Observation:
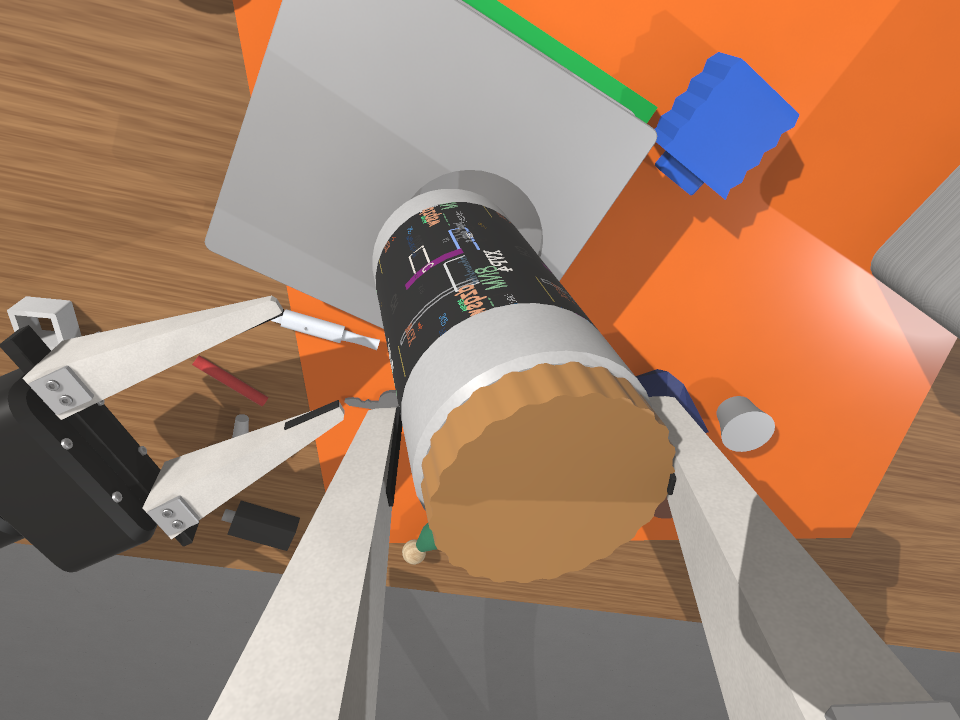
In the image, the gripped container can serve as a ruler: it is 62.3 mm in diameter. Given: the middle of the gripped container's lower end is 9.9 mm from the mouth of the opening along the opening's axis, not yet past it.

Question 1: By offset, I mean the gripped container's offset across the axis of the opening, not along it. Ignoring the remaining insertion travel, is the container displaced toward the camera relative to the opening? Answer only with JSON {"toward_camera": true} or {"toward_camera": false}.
{"toward_camera": false}
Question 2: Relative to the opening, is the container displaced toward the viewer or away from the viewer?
Away from the viewer
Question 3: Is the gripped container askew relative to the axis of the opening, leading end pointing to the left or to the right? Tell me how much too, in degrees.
11.9° left
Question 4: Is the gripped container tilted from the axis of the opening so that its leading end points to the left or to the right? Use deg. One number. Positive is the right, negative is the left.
-11.9
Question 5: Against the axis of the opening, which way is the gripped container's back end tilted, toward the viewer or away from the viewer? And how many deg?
0.5° toward
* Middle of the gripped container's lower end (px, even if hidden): (446, 260)
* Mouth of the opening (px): (470, 243)
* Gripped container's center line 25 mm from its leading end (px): (458, 286)
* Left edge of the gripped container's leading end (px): (377, 264)
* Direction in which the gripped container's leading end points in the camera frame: [-0.23, -0.53, 0.82]
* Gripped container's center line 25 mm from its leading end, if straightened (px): (444, 286)
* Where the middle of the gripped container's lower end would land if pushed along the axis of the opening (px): (446, 251)
